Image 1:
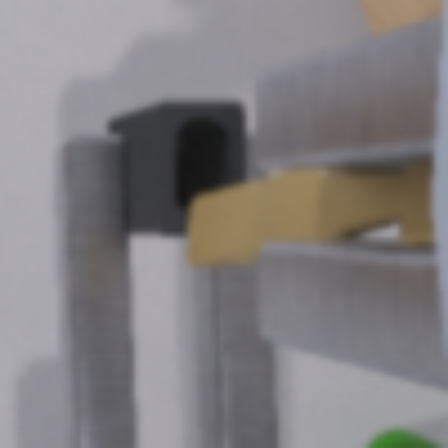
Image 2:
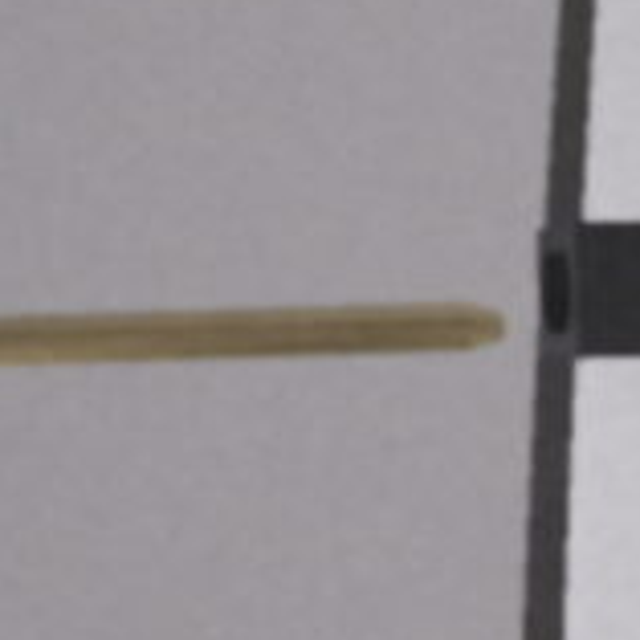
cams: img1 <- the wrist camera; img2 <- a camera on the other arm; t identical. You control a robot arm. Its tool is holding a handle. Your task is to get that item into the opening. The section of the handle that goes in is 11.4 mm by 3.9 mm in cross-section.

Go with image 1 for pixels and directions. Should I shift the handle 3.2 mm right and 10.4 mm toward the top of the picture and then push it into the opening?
Not yet. Swing the handle's tail end 3 degrees toward the bottom of the picture, pivoting on its leading end. Roll it 9 degrees counterclockwise, as seen from its tail end. Then make that move, and guide it straight in.
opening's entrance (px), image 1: (203, 168)
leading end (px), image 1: (195, 232)
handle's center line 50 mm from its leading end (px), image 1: (275, 218)
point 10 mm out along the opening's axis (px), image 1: (217, 166)
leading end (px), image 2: (500, 324)
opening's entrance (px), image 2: (555, 291)
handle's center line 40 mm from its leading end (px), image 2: (120, 336)
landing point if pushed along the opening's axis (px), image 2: (575, 322)
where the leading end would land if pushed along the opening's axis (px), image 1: (184, 231)
